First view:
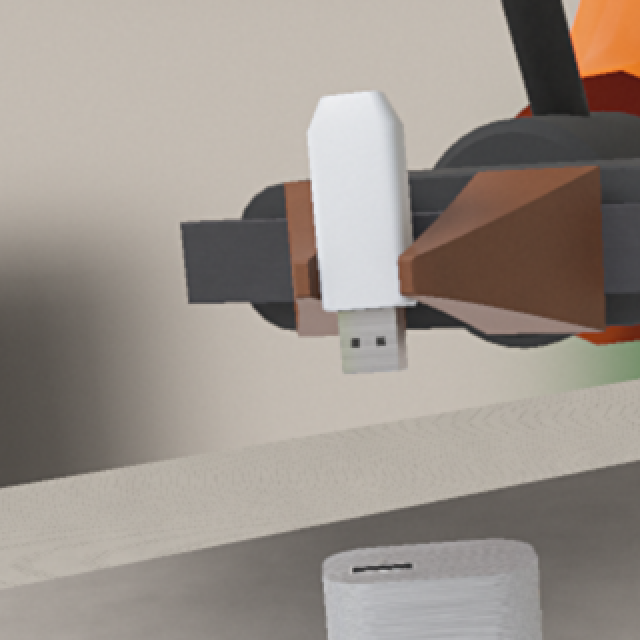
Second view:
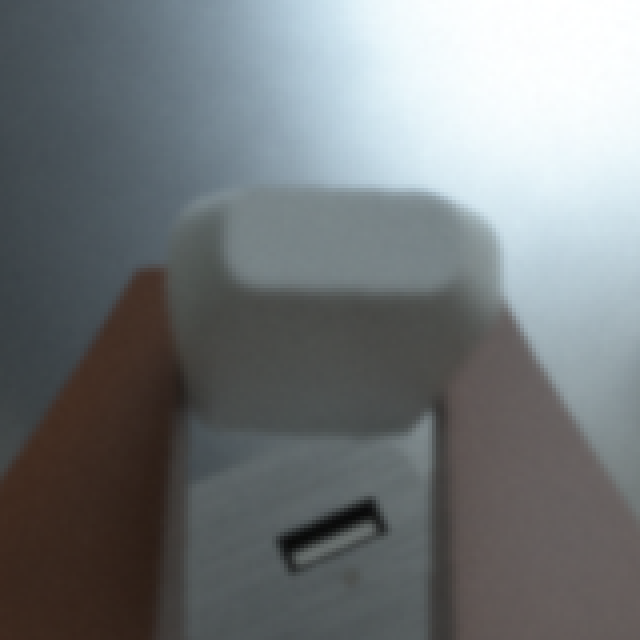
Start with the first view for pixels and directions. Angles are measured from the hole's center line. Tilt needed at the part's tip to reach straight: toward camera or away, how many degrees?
Away, 5°
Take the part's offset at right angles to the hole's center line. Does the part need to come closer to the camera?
No.
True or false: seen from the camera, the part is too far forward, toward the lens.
True
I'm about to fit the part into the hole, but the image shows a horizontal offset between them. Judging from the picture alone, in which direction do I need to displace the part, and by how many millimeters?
Left, 1.5 mm.
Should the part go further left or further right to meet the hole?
left
